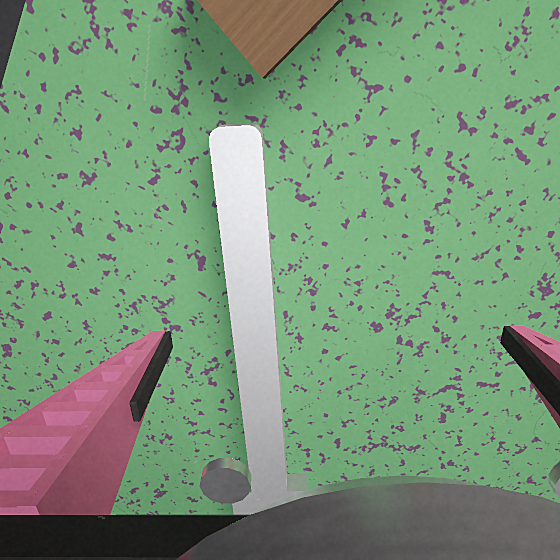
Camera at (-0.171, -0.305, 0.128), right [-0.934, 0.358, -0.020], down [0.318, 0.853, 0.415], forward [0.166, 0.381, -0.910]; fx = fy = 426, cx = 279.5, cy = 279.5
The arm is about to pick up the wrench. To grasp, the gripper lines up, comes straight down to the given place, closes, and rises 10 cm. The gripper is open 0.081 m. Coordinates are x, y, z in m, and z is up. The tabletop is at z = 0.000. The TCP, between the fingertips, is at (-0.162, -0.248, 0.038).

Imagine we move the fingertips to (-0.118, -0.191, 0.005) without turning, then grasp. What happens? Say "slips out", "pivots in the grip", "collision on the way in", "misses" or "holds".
holds

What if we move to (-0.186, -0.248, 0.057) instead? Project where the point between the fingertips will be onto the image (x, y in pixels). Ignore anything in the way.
(458, 354)

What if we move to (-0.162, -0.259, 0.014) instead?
(315, 263)

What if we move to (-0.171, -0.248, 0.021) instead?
(359, 293)
